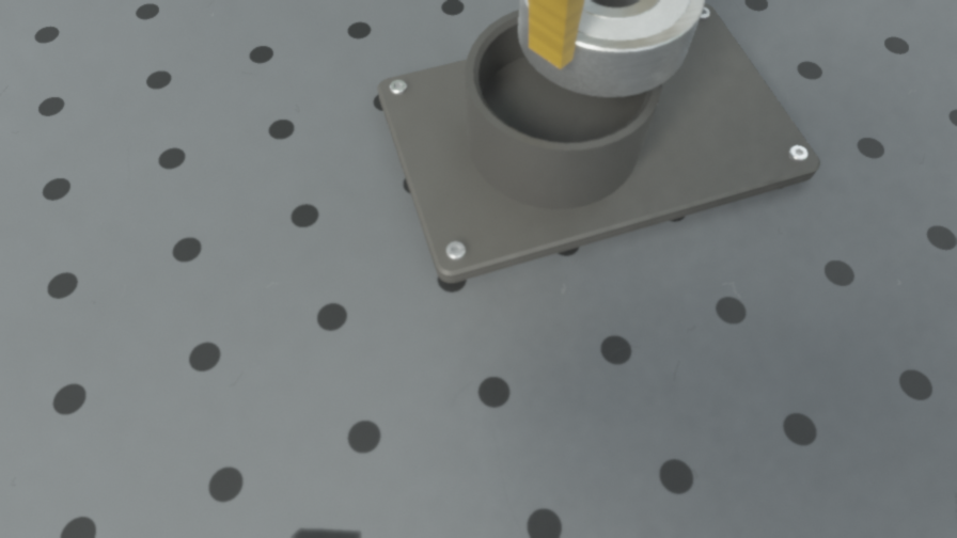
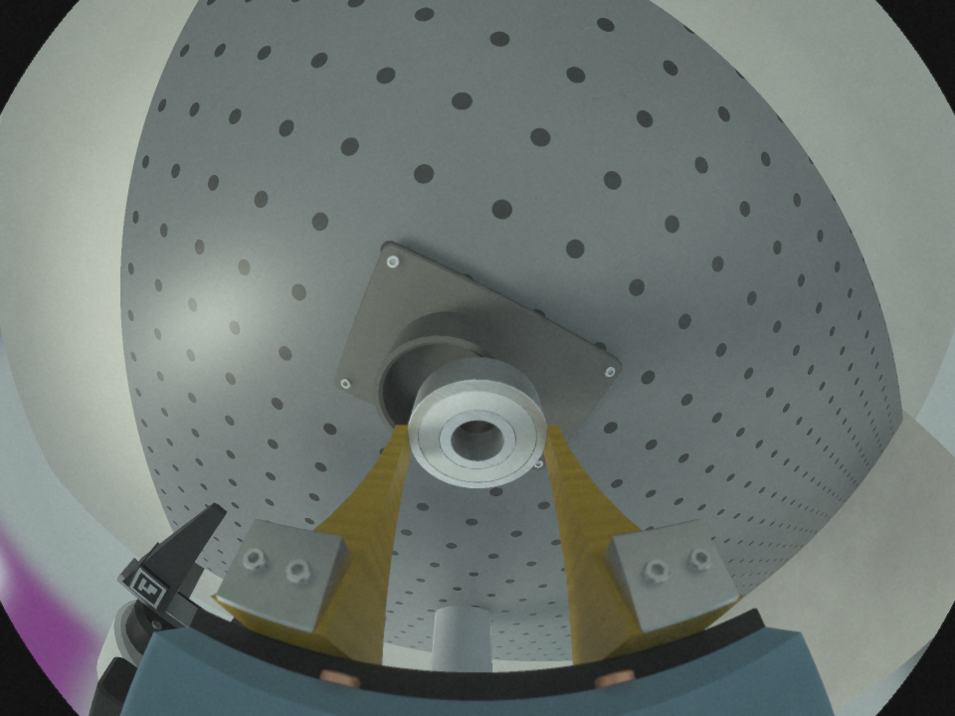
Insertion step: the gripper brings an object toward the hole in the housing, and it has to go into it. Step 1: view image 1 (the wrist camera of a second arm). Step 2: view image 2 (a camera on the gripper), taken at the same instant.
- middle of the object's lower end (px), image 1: (602, 32)
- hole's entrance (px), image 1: (563, 71)
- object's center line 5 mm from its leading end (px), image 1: (606, 14)
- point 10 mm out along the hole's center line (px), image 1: (568, 37)
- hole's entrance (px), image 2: (441, 402)
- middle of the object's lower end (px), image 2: (477, 414)
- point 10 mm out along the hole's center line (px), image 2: (438, 420)
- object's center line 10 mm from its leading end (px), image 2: (477, 434)
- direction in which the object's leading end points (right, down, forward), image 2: [0.00, -0.43, 0.90]
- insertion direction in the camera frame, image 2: [0.00, -0.43, 0.90]
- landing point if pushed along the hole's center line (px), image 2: (477, 405)
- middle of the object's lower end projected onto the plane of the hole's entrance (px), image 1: (599, 48)
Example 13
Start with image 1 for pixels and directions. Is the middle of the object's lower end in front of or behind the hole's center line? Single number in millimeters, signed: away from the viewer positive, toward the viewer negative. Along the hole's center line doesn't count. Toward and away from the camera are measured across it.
8.8
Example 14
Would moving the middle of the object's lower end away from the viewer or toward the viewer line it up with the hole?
toward
